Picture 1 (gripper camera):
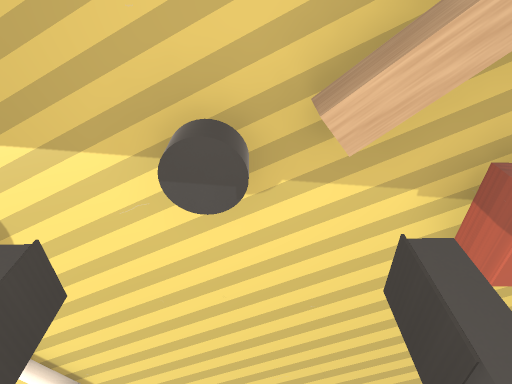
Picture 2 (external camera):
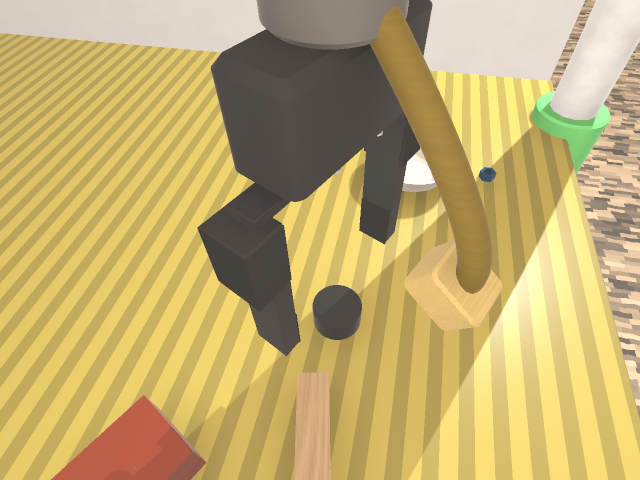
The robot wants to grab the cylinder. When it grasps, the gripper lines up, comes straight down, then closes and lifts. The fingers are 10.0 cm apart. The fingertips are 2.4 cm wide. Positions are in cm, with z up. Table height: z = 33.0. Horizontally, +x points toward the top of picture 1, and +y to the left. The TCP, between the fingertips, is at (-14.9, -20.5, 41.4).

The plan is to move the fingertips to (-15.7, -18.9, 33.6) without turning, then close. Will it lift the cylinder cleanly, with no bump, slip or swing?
Yes.

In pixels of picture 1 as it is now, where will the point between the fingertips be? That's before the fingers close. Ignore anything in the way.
(205, 164)

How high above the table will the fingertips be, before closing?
0.6 cm

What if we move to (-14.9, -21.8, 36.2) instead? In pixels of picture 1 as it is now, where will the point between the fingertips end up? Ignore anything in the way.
(263, 176)

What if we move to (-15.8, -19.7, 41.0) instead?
(202, 276)

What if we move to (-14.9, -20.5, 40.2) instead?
(225, 240)

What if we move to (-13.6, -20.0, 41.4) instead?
(201, 234)
